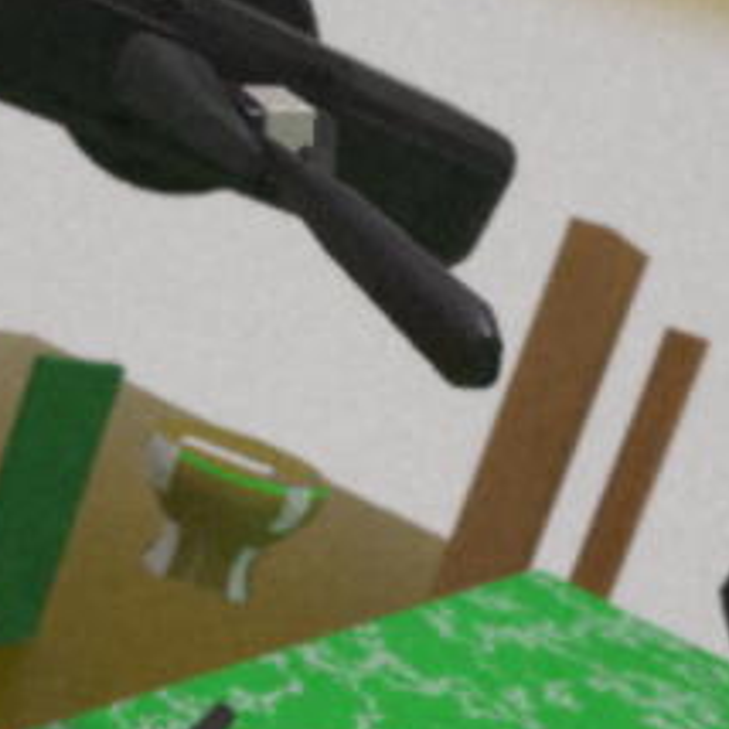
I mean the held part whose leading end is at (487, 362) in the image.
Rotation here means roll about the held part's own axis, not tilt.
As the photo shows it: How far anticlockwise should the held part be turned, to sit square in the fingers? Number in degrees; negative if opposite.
-24
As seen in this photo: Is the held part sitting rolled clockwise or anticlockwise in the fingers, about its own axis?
Anticlockwise
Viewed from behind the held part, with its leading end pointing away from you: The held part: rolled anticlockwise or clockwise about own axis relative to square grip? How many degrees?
Clockwise, 24°
